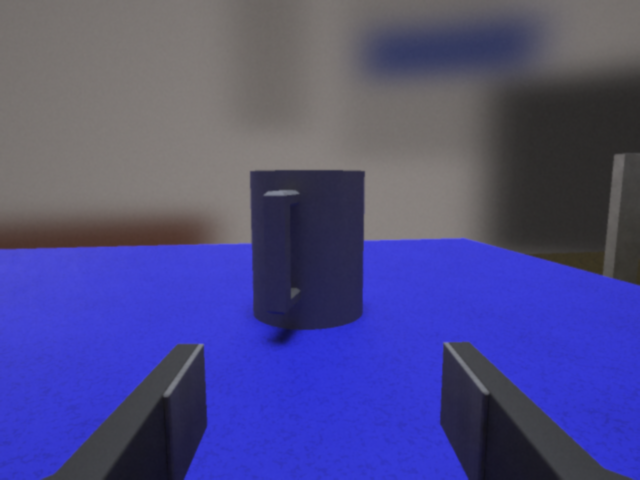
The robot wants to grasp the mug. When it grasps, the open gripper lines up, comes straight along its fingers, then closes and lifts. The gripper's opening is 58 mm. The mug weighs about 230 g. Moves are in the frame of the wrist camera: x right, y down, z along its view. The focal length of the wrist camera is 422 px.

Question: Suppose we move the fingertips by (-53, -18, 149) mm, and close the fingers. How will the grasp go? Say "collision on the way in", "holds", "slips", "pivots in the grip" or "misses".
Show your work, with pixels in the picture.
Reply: Open fingertips: (184, 270) and (281, 269)
Their height above the table: 39 mm
Way in: a finger hits the mug at (285, 259).
Answer: collision on the way in

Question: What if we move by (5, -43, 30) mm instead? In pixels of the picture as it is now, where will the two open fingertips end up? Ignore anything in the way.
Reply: (248, 216) and (429, 216)

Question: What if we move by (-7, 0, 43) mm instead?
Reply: (220, 342) and (386, 341)

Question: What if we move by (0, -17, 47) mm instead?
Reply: (241, 292) and (403, 292)

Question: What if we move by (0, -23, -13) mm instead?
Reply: (190, 297) and (458, 296)

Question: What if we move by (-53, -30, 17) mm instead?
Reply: (36, 258) and (239, 257)

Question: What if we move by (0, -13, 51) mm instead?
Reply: (243, 302) and (401, 301)

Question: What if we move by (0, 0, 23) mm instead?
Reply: (226, 358) and (419, 357)

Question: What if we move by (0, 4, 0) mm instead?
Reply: (206, 399) and (441, 397)
